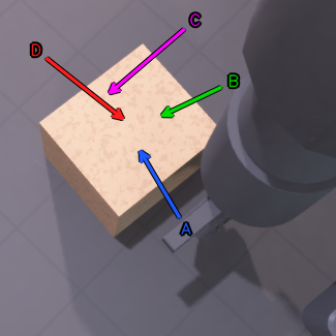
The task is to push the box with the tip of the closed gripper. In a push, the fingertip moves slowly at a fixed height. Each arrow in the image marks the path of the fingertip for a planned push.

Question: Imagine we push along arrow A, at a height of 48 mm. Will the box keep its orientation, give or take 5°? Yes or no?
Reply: Yes
